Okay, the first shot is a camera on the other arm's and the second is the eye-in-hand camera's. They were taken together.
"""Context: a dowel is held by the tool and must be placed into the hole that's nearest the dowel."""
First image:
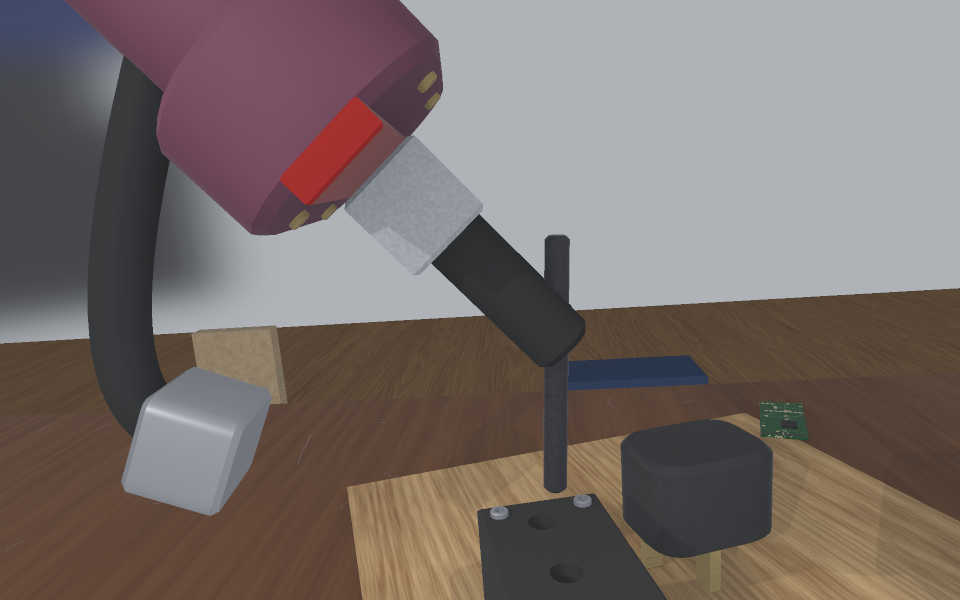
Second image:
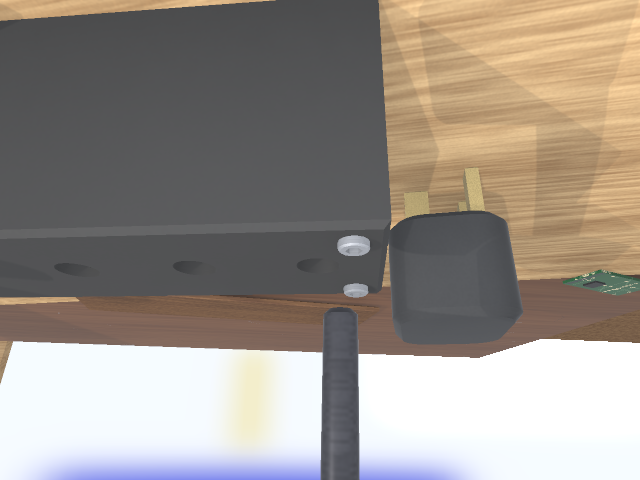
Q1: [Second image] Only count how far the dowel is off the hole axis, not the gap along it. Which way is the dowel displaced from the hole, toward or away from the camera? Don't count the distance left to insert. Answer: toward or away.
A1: away
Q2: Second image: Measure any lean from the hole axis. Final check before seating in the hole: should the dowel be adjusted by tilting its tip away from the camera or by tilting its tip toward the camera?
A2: It should be adjusted by tilting its tip 3° away from the camera.
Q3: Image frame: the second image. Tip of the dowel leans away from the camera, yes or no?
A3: No
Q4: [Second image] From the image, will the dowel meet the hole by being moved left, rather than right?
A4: Yes
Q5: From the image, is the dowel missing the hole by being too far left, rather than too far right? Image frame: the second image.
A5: No
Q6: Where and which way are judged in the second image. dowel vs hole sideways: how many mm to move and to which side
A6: 4.1 mm, left
